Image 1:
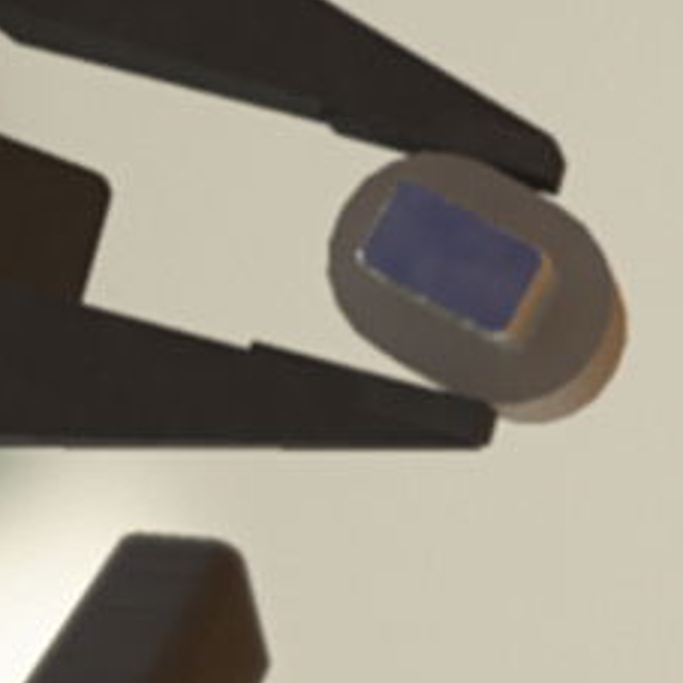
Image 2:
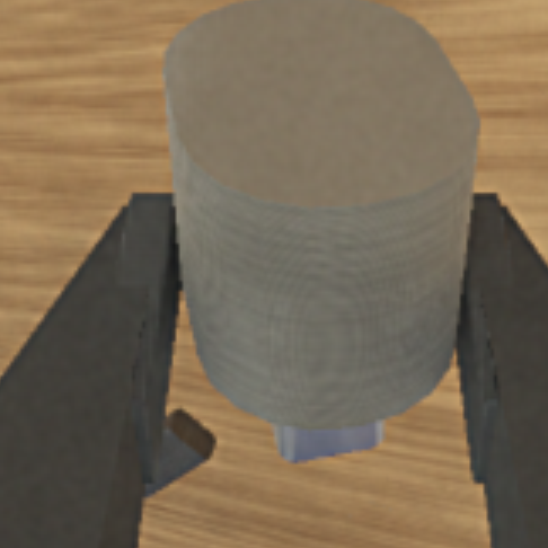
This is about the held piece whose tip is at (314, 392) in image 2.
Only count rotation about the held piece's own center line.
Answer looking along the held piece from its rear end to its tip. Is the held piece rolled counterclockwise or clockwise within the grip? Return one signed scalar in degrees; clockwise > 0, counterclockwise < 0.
-13

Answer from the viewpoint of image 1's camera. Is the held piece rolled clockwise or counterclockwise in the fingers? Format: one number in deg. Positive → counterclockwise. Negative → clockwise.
-13

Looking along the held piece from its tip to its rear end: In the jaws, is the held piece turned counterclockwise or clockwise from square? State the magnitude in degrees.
13 degrees clockwise

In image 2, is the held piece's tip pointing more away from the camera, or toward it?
Away

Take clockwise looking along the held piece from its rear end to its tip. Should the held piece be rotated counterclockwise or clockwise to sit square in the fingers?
Clockwise
